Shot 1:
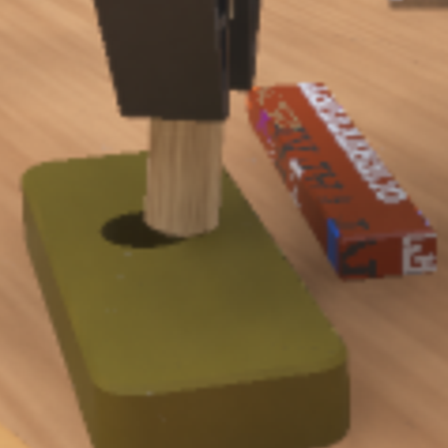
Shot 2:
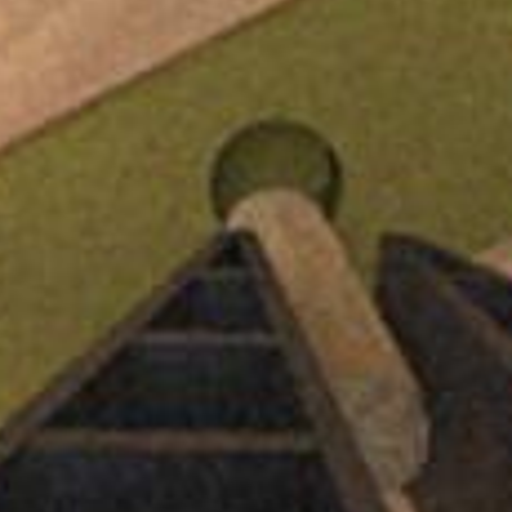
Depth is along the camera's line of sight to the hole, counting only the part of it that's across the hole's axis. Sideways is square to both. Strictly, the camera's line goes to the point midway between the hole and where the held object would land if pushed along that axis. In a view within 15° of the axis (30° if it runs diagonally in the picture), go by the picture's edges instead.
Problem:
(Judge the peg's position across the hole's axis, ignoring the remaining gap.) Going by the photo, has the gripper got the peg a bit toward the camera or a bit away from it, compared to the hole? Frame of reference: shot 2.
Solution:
A bit away from the camera, 5.0 mm.
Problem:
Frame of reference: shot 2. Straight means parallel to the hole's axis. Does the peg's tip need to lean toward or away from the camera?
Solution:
It needs to lean away from the camera.
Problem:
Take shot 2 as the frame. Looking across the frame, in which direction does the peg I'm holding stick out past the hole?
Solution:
To the left.
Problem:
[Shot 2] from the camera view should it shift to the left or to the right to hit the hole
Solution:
to the right
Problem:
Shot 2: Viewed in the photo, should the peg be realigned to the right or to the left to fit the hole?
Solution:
Right
